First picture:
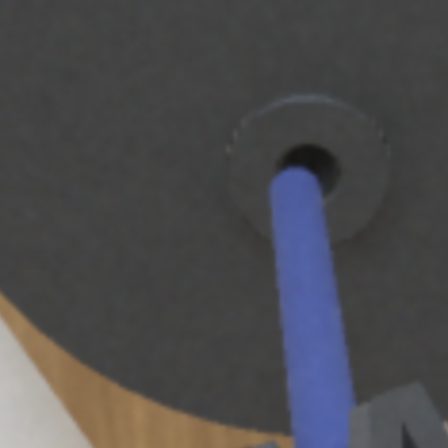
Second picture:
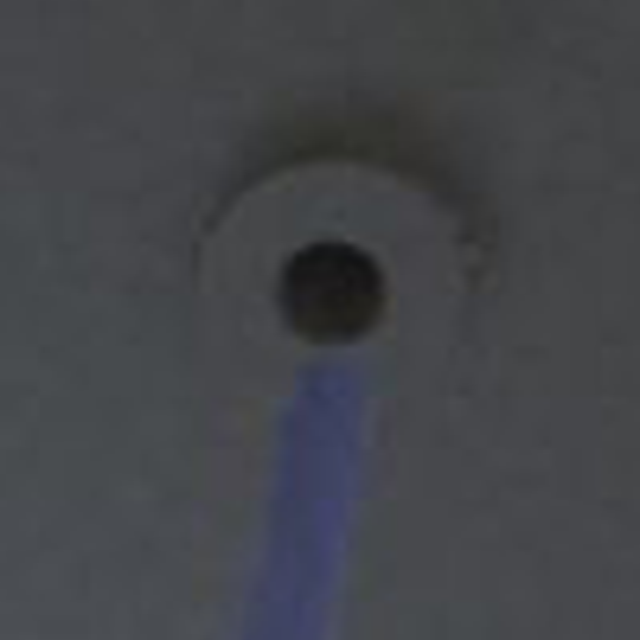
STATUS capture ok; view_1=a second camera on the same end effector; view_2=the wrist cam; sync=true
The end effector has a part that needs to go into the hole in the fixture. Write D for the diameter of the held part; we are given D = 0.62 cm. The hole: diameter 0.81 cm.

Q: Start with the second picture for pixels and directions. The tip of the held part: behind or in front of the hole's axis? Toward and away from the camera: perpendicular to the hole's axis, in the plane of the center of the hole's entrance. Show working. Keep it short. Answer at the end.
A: The second picture: tip at (331, 395), hole at (331, 292)
The first picture: tip at (294, 192), hole at (308, 175)
Let g be the gap along the axis, d the offset away from the second picture's camera, and s the offset to the right in the second picture
s ≈ 0.2 mm
In the second picture it looks 7.5 mm out along the axis: 0.37 g + 0.93 d = 7.5
In the first picture it looks 2.1 mm out along the axis: 0.38 g - 0.82 d + 0.42 s = 2.1
Solving: g = 12.2 mm, d = 3.2 mm
Answer: behind
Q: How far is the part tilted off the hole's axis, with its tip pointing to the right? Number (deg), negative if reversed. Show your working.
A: Tip at (331, 395)
30 mm back along its center line: (296, 583)
If it were straight, that would be at (325, 585)
The difference has a component of 28.6 px to the left
At about 15.53 px/mm, that's 28.6 / 15.53 = 1.8 mm
Its back end leans asin(1.8 / 30) = 3° that way, so its tip points to the right
Answer: +3
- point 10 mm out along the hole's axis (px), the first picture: (308, 206)
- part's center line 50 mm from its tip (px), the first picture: (319, 379)
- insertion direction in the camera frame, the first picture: [-0.01, -0.48, 0.88]
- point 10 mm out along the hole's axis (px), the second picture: (329, 344)
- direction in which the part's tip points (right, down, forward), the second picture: [0.11, -0.49, 0.86]
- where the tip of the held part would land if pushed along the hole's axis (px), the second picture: (333, 331)
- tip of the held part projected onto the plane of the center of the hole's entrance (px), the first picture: (295, 155)
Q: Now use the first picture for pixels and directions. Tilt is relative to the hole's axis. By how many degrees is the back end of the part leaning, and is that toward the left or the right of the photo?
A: 3°, toward the right.
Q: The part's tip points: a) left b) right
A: a
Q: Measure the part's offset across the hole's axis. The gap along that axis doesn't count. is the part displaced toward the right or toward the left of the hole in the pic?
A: toward the left
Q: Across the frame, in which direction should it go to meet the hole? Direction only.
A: right
